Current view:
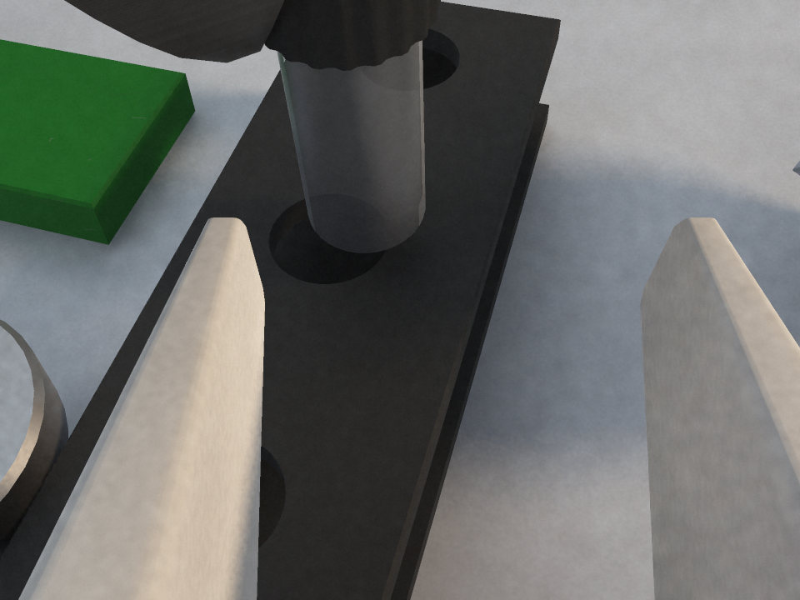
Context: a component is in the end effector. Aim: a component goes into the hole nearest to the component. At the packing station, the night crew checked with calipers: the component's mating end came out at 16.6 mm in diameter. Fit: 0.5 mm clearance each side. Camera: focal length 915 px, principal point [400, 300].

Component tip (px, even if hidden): [367, 209]
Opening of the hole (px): [328, 237]
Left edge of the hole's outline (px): [268, 243]
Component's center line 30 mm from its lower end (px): [349, 44]
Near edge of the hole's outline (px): [332, 283]
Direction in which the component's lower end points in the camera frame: [0.04, 0.55, 0.83]
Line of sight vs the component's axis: 39 degrees
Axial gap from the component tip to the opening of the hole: 6.0 mm
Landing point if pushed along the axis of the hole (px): [369, 237]
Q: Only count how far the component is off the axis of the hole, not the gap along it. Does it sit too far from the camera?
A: No.
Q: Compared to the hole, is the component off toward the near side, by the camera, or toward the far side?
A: Toward the near side, 0.9 mm.
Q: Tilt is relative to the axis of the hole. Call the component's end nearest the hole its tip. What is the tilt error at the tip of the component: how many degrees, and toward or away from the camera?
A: 4° away from the camera
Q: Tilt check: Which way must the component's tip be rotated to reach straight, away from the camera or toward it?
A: The tip must be rotated 4° toward the camera.
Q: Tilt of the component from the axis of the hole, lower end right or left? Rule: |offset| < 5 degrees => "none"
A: none
